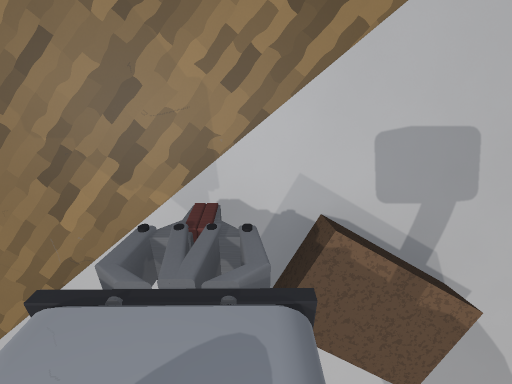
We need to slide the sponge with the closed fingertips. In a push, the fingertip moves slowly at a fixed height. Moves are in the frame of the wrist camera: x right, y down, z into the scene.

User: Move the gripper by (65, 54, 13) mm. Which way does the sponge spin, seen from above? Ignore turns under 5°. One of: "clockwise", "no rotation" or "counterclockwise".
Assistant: counterclockwise

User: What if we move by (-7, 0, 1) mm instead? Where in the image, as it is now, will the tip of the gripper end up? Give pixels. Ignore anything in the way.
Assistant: (195, 222)

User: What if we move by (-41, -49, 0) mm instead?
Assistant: (132, 132)
